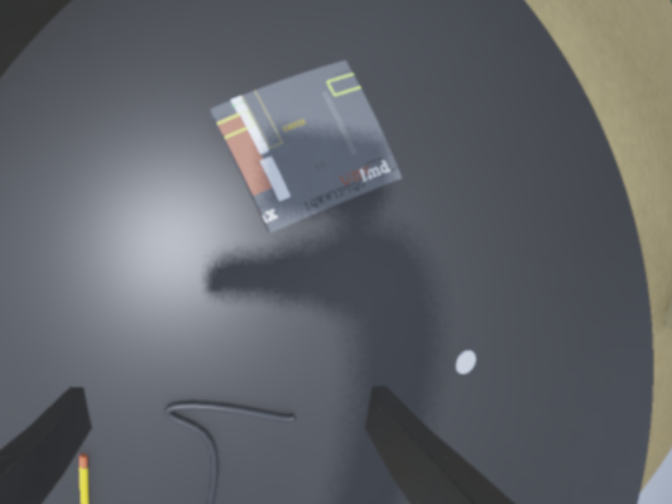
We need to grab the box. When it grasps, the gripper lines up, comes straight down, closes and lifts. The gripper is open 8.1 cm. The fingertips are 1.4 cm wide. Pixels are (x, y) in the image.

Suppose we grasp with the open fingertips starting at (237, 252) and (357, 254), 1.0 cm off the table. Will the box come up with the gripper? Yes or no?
No
